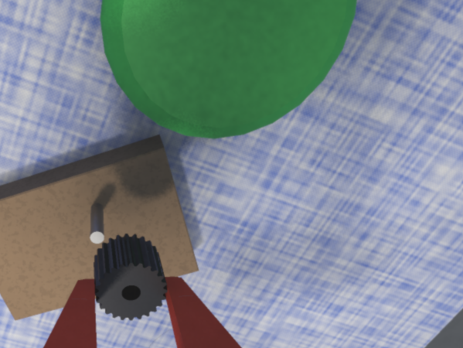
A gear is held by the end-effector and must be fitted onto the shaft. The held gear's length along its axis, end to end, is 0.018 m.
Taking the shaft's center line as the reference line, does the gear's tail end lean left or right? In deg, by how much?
right, 2°
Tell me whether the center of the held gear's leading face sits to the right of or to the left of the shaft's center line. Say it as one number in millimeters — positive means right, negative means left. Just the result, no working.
10.7
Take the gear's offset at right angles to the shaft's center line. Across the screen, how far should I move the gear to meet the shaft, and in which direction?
10.7 mm to the left
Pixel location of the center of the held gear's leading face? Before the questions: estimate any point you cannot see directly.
(126, 261)
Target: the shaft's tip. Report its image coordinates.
(97, 237)
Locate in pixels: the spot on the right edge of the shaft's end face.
(104, 237)
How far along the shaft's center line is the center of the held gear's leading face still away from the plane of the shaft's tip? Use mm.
16.9 mm
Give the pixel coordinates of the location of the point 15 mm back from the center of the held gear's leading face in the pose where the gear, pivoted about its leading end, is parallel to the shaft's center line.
(129, 287)
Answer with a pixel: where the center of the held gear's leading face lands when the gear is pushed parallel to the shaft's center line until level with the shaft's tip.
(124, 237)
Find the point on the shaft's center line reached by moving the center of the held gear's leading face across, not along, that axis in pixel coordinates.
(97, 261)
